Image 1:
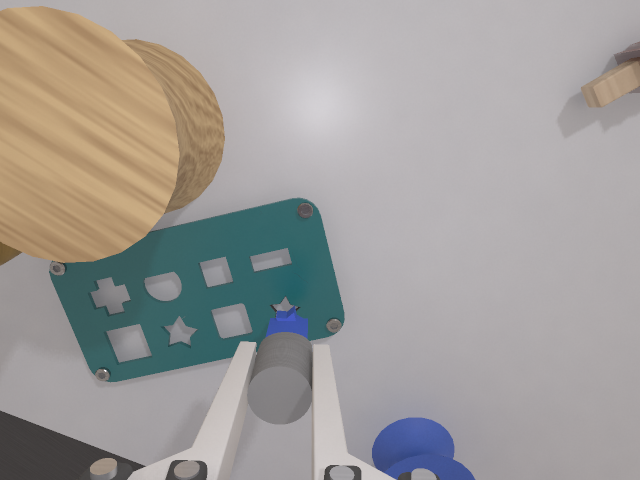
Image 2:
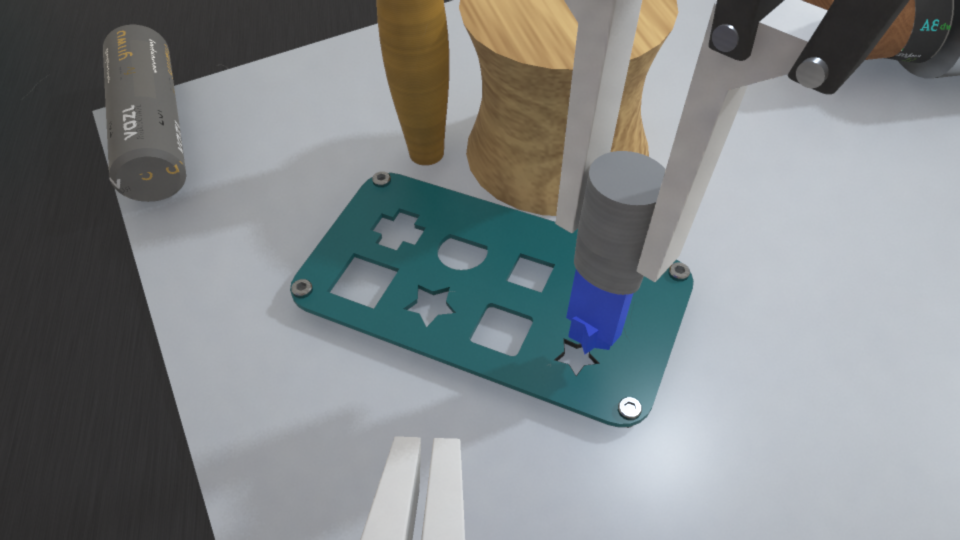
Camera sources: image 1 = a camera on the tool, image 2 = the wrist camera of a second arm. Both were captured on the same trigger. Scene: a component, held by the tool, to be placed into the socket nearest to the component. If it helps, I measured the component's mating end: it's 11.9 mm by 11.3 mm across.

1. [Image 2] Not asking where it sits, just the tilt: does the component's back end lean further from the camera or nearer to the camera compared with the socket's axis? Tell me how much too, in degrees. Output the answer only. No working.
further, 4.2°

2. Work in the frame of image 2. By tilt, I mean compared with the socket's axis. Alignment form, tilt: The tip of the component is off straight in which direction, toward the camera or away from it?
The tip is off straight by 4.2° toward the camera.

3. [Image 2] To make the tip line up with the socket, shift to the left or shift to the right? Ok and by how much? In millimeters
left, 3 mm

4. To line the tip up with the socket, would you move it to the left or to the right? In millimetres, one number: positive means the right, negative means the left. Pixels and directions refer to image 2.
-3

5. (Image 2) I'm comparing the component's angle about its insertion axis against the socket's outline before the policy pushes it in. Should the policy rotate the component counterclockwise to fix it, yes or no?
Yes.

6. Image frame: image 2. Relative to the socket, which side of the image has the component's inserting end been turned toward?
Left

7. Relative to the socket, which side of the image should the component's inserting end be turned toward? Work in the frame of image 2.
Right

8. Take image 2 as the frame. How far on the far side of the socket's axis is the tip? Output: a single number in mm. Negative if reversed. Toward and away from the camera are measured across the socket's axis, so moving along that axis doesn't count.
0
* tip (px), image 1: (289, 318)
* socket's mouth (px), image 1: (284, 310)
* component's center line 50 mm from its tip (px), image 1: (281, 379)
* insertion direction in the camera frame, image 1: [0.01, -0.28, 0.96]
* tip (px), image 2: (590, 338)
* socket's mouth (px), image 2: (576, 355)
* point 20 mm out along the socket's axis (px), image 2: (582, 316)
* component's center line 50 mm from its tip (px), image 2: (622, 208)
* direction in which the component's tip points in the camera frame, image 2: [-0.04, 0.67, 0.75]
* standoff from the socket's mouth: 10 mm
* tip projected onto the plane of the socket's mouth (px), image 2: (587, 357)
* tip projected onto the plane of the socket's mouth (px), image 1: (291, 308)
